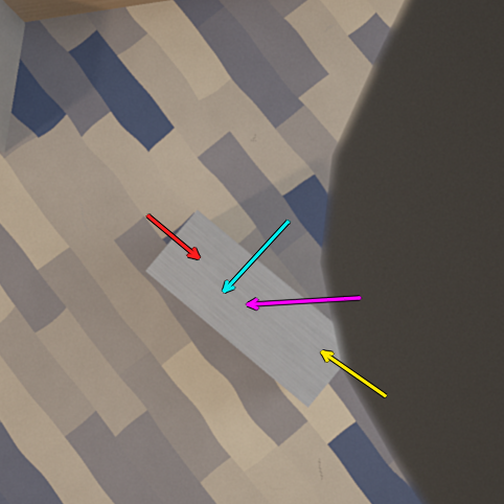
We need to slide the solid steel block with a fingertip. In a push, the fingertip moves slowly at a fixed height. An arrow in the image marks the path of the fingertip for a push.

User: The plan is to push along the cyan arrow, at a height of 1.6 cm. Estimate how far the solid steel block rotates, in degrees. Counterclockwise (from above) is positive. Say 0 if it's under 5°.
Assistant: 32
